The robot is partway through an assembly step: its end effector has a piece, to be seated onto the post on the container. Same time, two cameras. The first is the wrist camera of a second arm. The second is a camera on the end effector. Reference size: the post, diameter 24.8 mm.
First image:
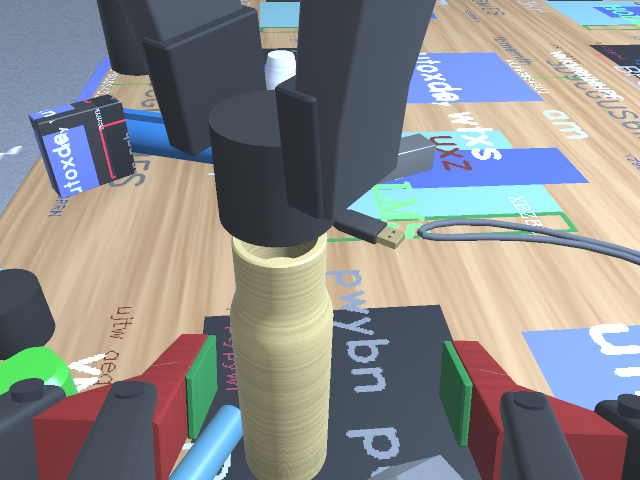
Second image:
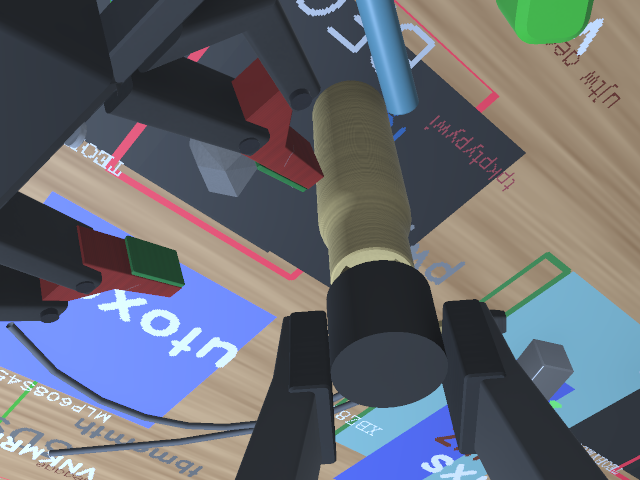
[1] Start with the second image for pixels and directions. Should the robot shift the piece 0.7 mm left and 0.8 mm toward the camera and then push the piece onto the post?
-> Yes. It's already straight, so go ahead.
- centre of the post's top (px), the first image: (279, 235)
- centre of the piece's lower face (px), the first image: (278, 212)
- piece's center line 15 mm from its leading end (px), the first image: (276, 159)
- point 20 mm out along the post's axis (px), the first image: (277, 168)
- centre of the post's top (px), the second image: (373, 280)
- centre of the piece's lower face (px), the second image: (378, 298)
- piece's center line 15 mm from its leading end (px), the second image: (384, 338)
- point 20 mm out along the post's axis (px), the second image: (380, 332)
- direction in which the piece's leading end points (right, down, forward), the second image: [-0.04, -0.63, 0.77]
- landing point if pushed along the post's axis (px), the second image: (376, 282)
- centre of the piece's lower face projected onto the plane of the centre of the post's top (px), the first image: (279, 233)
